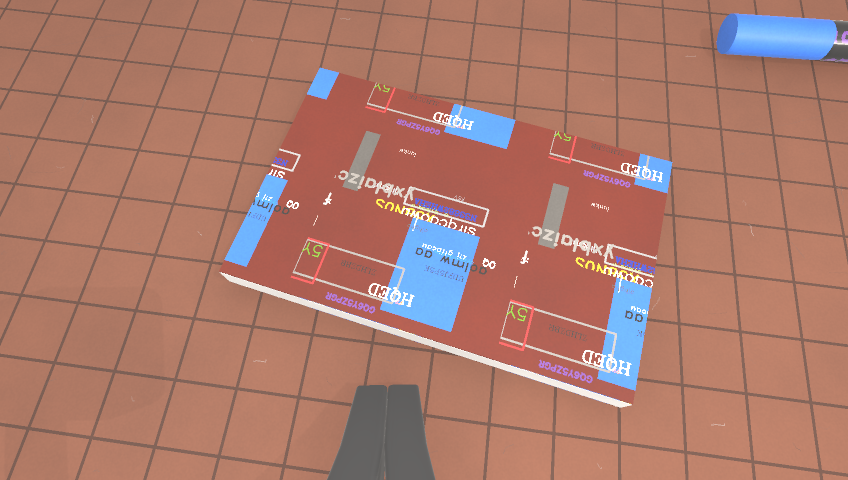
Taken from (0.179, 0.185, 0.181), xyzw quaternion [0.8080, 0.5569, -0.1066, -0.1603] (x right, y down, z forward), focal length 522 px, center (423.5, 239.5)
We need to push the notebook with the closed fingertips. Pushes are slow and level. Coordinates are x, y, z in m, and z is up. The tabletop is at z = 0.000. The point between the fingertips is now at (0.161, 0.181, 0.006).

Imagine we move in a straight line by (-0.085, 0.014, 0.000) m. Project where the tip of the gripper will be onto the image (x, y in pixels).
(347, 170)

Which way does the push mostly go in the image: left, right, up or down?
up

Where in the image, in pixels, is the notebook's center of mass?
(455, 221)

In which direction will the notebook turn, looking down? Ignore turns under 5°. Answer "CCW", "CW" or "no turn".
CW
